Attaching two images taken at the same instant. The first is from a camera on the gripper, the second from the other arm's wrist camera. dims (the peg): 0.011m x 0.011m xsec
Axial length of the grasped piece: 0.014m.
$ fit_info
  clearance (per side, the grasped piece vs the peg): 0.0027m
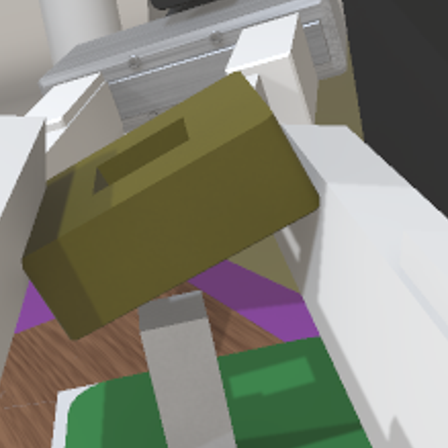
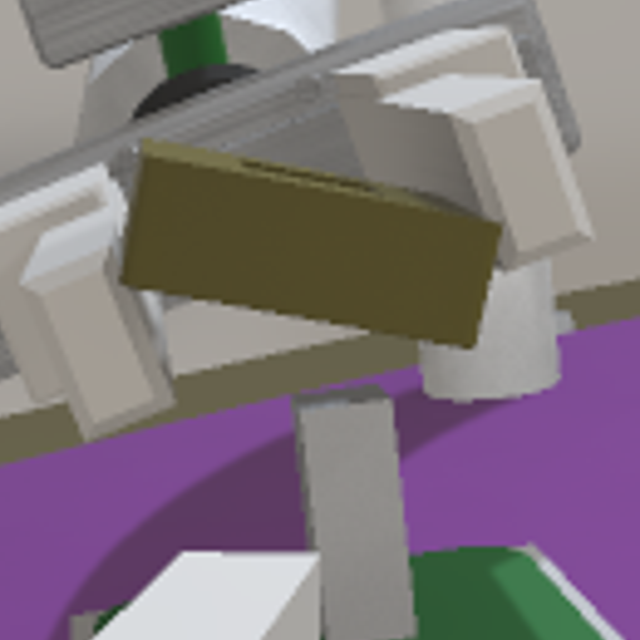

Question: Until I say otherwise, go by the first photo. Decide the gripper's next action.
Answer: Swing the grasped piece's top 18° right, pivoting on its bottom. Shift the grasped piece 0.005 m left. Then push it straight on.
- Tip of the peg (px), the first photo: (171, 310)
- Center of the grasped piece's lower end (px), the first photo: (185, 229)
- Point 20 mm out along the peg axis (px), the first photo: (145, 196)
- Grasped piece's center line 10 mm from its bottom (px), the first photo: (154, 177)
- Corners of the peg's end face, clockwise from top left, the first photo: (137, 303), (200, 289), (207, 317), (139, 332)
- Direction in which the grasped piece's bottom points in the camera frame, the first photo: [0.51, 0.83, 0.23]
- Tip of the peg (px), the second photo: (339, 397)
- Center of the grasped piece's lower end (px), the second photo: (285, 294)
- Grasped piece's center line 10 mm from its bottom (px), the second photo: (302, 212)
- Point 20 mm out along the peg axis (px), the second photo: (322, 233)
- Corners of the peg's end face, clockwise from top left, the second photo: (289, 395), (377, 383), (391, 399), (300, 411)
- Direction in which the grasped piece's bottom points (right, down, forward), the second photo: [-0.23, 0.93, 0.28]
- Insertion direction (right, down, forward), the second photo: [0.07, 0.93, 0.36]
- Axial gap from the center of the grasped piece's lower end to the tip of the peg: 0.013 m
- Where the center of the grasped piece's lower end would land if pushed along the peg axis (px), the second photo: (297, 402)
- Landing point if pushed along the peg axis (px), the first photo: (202, 304)
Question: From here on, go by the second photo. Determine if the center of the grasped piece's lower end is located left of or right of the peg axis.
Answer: Left
